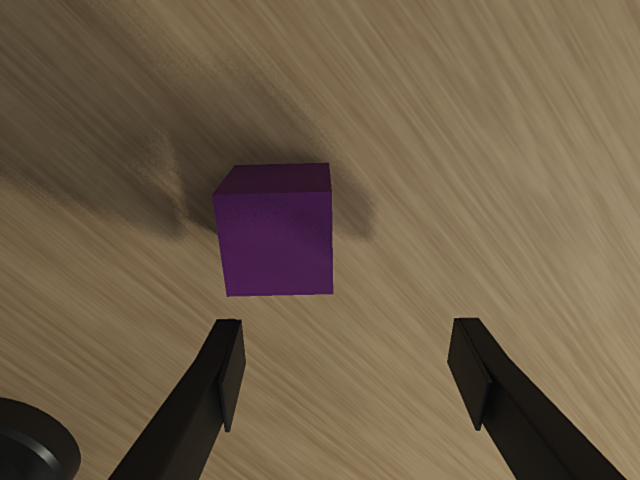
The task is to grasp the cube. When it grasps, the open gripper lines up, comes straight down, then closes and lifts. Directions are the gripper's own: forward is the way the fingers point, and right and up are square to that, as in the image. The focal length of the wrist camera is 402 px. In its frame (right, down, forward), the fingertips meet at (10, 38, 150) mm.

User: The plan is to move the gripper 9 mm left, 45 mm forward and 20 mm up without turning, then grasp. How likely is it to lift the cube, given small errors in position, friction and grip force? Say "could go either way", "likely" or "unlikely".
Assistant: could go either way
